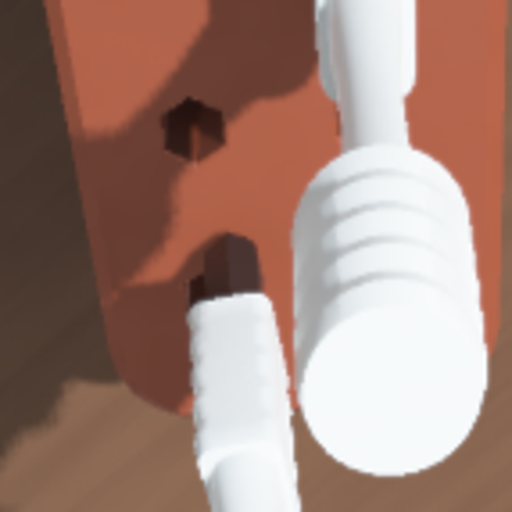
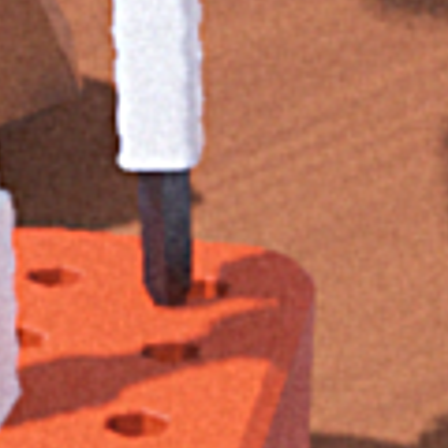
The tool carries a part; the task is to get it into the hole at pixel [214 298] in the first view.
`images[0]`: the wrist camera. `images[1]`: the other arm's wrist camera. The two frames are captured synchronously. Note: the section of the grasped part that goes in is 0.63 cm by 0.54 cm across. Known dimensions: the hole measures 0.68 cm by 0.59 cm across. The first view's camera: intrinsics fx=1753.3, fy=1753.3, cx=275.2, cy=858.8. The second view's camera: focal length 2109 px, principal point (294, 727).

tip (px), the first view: (231, 247)
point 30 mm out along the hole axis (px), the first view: (208, 487)
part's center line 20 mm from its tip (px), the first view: (240, 374)
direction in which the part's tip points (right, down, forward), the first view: [-0.06, -0.81, 0.59]
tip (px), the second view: (169, 302)
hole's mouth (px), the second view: (200, 287)
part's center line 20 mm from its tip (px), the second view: (162, 118)
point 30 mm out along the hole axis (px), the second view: (204, 12)
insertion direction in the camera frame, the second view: [-0.04, 0.84, 0.54]
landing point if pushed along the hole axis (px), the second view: (169, 305)
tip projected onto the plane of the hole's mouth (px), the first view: (231, 246)
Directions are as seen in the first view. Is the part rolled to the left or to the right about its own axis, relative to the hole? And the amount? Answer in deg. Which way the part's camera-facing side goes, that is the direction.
6 degrees left
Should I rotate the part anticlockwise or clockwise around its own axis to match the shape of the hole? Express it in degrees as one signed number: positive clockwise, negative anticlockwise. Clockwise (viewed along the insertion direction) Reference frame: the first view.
6
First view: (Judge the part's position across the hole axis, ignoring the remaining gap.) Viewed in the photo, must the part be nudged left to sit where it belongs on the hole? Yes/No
Yes
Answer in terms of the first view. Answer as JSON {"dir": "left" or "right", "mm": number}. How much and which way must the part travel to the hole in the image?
{"dir": "left", "mm": 1.7}
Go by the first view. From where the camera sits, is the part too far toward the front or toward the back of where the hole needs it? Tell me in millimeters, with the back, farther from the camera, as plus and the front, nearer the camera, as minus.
-6.2 mm
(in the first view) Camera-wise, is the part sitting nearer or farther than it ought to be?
nearer
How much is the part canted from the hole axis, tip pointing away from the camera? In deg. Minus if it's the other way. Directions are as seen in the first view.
-2
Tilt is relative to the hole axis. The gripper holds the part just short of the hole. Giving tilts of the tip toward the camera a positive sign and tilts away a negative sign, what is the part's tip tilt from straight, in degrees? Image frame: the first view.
+2°
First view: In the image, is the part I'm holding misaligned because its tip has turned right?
No
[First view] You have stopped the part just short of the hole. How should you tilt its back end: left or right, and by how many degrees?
Left, 3°
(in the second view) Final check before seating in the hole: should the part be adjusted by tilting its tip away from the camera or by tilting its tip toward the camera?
It should be adjusted by tilting its tip 3° away from the camera.
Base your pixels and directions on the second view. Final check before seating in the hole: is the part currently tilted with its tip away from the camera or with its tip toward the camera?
It is tilted with its tip 3° toward the camera.
